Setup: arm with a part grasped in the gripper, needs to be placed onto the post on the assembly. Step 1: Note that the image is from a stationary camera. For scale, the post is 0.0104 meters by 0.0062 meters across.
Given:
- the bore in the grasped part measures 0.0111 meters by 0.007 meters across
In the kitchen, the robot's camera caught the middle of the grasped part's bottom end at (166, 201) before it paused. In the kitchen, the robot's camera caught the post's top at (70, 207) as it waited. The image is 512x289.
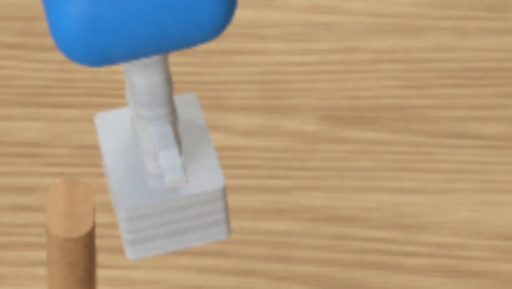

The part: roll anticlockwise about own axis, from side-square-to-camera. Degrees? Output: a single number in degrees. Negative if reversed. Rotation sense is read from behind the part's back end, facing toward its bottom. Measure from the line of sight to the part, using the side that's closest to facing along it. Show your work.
Across its bottom, its midline runs from (114, 212) to (217, 189)
Square to the camera, that would run from (114, 209) to (217, 193)
So it's rolled about 6° anticlockwise
Answer: +6

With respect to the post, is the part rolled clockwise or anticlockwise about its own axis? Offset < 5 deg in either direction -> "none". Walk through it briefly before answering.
Across its bottom, its midline runs from (114, 212) to (217, 189)
Matched to the post, that would run from (114, 204) to (218, 198)
So it's rolled about 13° anticlockwise
Answer: anticlockwise

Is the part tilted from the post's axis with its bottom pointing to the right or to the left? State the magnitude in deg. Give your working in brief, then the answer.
Bottom at (166, 201)
30 mm back along its center line: (138, 22)
If it were straight, that would be at (170, 22)
The difference has a component of 32.2 px to the left
At about 8.59 px/mm, that's 32.2 / 8.59 = 3.7 mm
Its back end leans asin(3.7 / 30) = 7° that way, so its bottom points to the right
Answer: right, 7 deg

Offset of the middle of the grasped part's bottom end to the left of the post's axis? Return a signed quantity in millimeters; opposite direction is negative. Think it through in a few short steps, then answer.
Bottom at (166, 201), post at (70, 207)
Gap along the axis ≈ 2.5 mm
Pushed straight on, it lands at (165, 214)
Its miss has a component of 95.1 px to the right
Scale that way ≈ 7.82 px/mm
Offset = 95.1 / 7.82 = 12.2 mm
Answer: -12.2

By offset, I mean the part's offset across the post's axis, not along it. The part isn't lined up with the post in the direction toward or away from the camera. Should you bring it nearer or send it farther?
Farther
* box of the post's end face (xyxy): [45, 178, 95, 237]
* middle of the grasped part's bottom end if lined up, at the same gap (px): (70, 193)
